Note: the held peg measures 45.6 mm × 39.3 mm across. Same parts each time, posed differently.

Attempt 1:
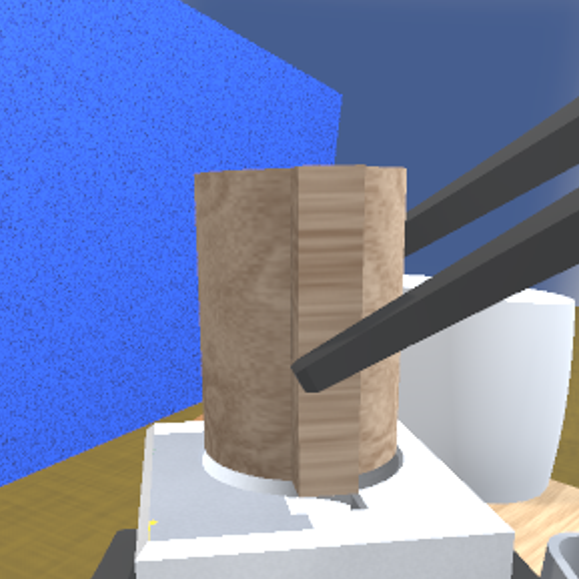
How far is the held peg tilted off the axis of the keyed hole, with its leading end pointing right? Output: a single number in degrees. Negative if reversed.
0.0
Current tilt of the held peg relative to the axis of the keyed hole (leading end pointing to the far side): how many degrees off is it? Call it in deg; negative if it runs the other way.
0.0
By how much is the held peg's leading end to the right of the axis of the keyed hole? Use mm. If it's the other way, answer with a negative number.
0.0
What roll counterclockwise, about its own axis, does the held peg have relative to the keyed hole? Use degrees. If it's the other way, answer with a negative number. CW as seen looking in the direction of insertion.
0.0
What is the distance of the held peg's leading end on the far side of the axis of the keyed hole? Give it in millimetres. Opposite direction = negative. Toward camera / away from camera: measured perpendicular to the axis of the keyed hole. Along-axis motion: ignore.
0.0
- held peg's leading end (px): [299, 442]
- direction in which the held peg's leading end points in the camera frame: [0.02, 0.97, 0.25]

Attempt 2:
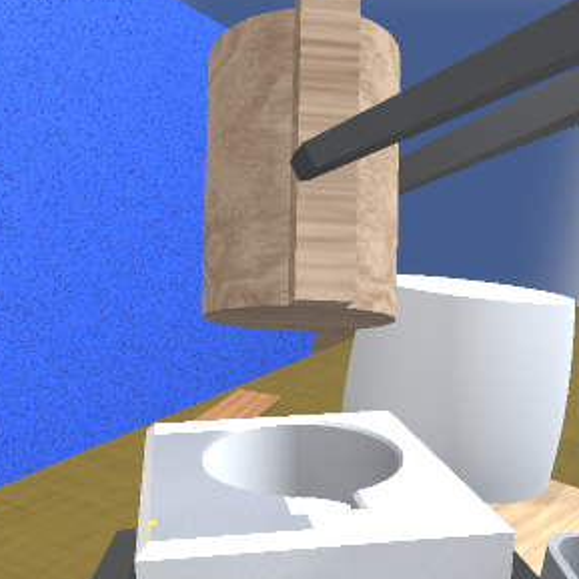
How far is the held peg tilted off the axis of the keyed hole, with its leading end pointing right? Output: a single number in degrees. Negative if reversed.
-1.3
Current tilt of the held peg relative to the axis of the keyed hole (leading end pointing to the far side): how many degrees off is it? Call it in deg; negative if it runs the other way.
-17.8
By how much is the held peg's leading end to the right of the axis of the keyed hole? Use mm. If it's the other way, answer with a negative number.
-0.3
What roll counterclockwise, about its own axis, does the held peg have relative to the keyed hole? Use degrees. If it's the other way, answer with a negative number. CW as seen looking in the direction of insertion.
-0.8
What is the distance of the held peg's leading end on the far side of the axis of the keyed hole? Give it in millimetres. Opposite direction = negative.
4.4
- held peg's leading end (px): [297, 320]
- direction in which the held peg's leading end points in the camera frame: [-0.02, 1.00, -0.05]

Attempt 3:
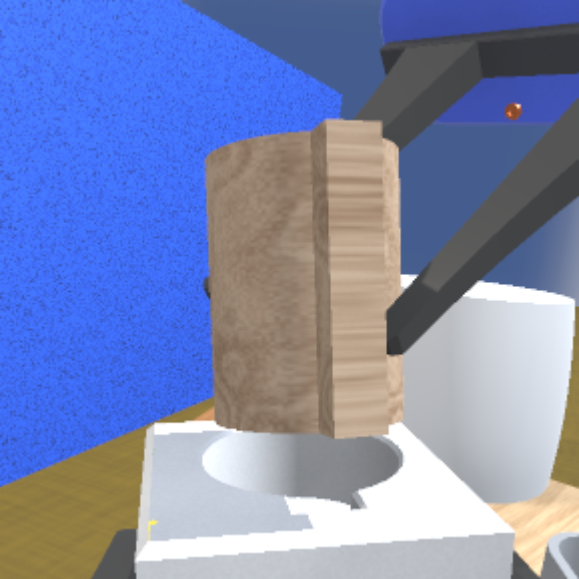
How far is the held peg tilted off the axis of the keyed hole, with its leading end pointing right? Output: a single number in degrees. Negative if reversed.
1.7
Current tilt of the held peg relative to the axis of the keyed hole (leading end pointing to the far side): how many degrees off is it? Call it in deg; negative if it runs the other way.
-10.8
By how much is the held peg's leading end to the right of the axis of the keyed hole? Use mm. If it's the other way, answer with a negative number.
1.8
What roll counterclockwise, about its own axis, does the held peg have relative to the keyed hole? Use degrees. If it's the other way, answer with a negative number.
9.4
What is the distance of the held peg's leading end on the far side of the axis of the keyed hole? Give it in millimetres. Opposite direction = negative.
3.6
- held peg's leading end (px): [308, 418]
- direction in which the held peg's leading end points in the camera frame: [0.04, 1.00, 0.06]

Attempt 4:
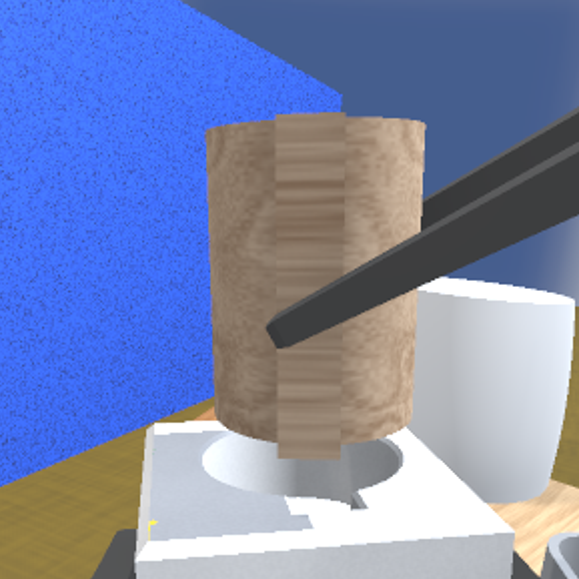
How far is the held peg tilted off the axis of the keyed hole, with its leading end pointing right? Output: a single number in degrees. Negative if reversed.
-0.1
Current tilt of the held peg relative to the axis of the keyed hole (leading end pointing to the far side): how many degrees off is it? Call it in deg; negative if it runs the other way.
0.2
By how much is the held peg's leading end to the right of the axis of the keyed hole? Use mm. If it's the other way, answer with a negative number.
2.6
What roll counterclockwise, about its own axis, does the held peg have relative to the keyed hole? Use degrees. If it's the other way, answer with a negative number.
-13.2
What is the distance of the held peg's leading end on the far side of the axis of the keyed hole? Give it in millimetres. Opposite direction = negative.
-1.2
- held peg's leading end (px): [312, 410]
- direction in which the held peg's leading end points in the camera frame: [0.02, 0.97, 0.25]

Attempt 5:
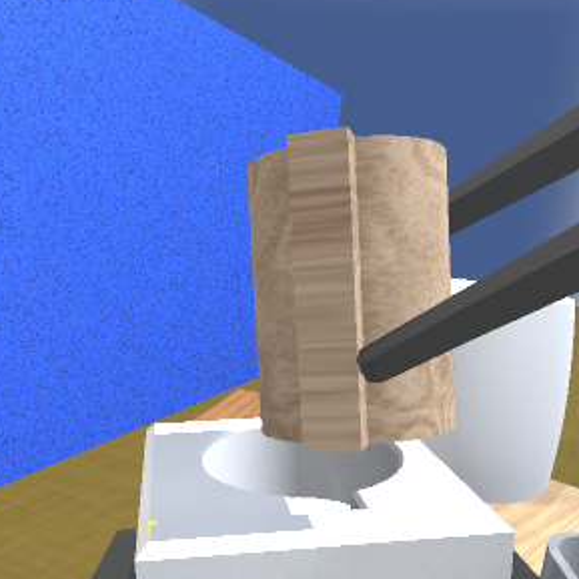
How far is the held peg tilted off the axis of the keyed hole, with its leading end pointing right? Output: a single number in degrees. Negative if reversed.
3.2
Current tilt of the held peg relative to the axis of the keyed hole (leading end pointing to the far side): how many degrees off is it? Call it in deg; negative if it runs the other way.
-10.2
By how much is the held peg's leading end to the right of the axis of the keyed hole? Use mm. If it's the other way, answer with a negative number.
11.6
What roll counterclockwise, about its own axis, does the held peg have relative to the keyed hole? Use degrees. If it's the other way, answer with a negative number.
-24.6
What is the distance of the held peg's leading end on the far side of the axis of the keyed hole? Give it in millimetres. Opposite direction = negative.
2.4
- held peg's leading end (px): [356, 426]
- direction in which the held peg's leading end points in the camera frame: [0.06, 1.00, 0.07]

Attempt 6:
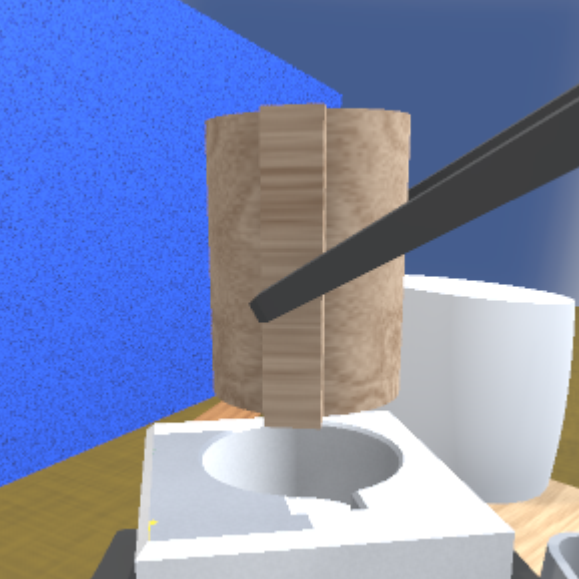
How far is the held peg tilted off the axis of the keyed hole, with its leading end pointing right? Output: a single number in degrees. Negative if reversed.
-0.2
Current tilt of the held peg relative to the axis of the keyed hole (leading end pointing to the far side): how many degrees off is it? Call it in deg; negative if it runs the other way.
0.5
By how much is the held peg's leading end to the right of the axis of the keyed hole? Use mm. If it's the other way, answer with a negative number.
1.2
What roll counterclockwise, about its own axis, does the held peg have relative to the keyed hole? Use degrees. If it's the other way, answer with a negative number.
-16.8
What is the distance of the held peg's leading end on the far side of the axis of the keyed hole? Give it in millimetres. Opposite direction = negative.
7.4
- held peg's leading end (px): [305, 386]
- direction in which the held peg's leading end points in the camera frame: [0.02, 0.97, 0.26]

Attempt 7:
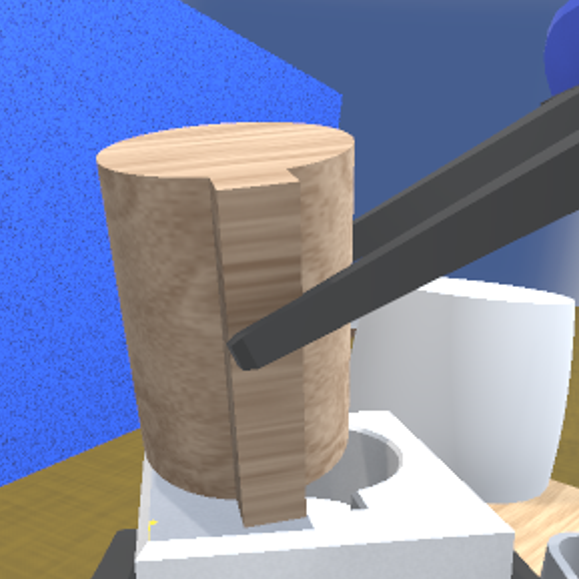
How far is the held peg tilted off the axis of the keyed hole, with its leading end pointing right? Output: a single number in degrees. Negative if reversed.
1.6
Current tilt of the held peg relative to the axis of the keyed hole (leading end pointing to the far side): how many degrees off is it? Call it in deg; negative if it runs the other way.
15.2
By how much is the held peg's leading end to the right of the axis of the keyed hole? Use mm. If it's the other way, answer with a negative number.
-10.7
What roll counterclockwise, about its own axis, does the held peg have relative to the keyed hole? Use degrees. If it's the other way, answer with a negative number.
3.4
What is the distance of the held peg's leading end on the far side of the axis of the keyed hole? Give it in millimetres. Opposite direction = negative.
-8.6
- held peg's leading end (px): [245, 432]
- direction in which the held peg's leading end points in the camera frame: [0.06, 0.87, 0.49]

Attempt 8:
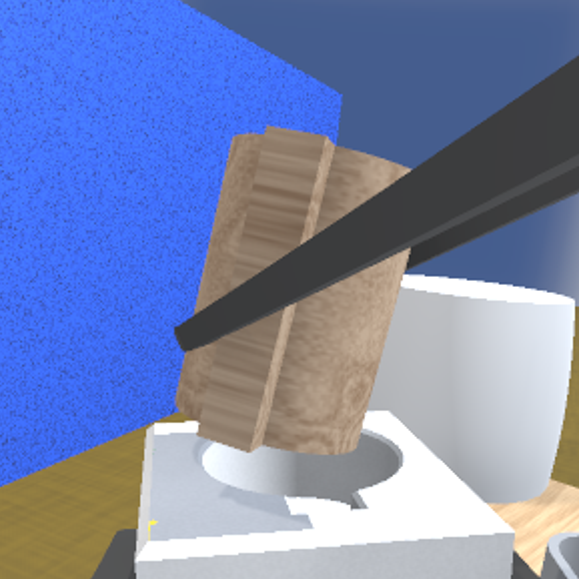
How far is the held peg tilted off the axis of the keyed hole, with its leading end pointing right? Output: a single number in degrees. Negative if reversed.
-14.1
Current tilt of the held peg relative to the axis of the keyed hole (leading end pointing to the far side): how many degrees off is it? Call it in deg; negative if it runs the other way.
-5.1
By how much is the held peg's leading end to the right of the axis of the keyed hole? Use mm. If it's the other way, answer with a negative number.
-6.9
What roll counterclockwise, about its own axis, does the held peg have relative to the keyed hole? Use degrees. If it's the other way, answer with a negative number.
-26.3
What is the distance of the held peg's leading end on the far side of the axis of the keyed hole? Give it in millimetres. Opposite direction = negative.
3.3
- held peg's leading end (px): [266, 420]
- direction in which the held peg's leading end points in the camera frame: [-0.23, 0.96, 0.17]
